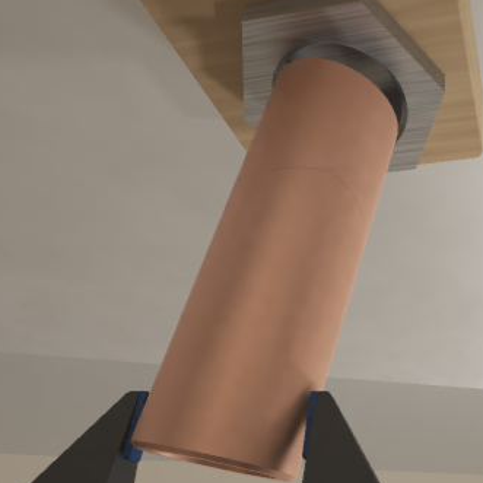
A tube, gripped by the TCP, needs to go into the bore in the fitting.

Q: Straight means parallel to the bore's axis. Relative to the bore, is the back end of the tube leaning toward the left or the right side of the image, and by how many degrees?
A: Toward the left side, 8 degrees
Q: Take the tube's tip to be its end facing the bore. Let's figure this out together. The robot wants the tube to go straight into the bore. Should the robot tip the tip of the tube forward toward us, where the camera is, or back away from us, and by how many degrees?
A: Back away from us, 8 degrees.
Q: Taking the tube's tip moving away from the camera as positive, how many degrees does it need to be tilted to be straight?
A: 8°
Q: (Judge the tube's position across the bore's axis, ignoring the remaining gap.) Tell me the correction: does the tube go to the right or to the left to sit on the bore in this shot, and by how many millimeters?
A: To the right, 1 millimeter
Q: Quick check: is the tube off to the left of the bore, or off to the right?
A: It's off to the left.
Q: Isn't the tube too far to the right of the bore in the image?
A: No
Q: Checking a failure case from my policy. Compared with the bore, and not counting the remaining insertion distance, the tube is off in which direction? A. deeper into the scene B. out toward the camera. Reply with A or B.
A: B
